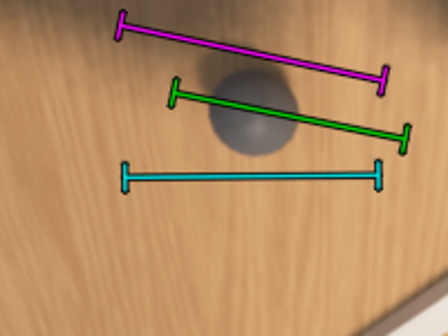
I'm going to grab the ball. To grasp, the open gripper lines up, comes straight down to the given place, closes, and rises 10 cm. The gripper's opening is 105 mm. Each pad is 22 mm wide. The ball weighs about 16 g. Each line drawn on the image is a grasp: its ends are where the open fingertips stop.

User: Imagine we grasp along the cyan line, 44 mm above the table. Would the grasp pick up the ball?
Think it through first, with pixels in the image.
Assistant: Open fingertips: [125, 177] and [378, 175]
Way in: clear.
Between the pads: nothing. They close 8 mm short of it.
Answer: No.
